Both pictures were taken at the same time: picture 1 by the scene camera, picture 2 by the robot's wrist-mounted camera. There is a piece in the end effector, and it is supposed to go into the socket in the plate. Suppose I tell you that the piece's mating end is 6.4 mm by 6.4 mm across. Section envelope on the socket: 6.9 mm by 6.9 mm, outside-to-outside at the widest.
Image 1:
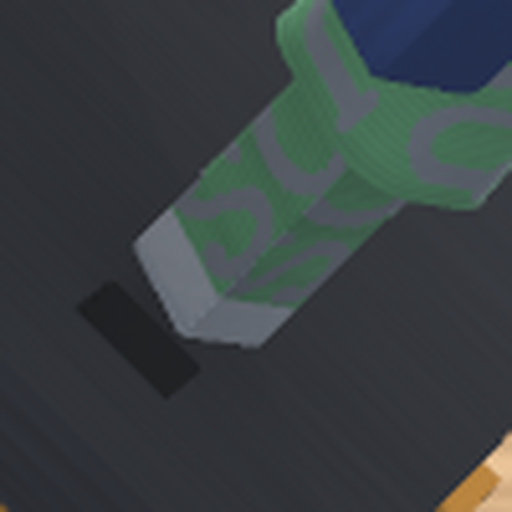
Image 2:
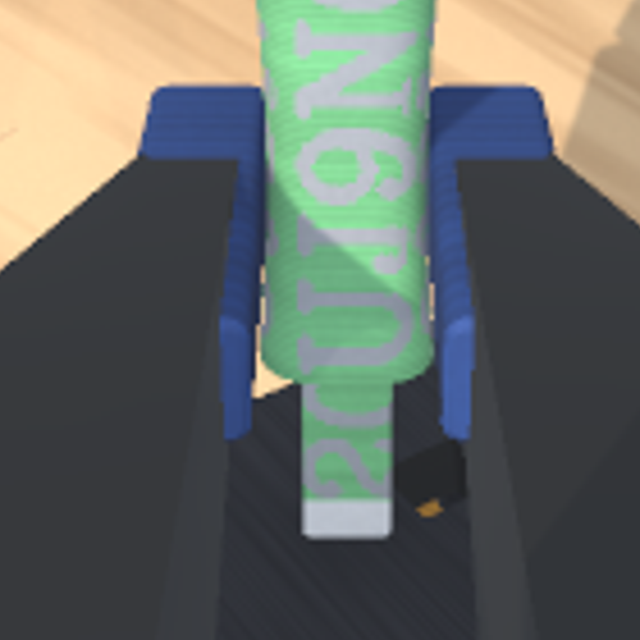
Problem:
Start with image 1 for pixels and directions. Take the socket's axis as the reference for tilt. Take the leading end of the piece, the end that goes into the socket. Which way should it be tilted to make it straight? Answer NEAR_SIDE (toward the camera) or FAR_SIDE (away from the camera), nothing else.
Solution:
NEAR_SIDE
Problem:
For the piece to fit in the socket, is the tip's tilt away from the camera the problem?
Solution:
Yes
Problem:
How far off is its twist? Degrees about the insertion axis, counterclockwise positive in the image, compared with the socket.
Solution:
-30.3
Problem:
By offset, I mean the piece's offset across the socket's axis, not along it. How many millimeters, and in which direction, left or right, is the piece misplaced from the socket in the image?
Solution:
1 mm, right
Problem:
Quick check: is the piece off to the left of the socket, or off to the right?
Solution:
It's off to the right.
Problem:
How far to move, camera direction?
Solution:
8 mm toward the camera.
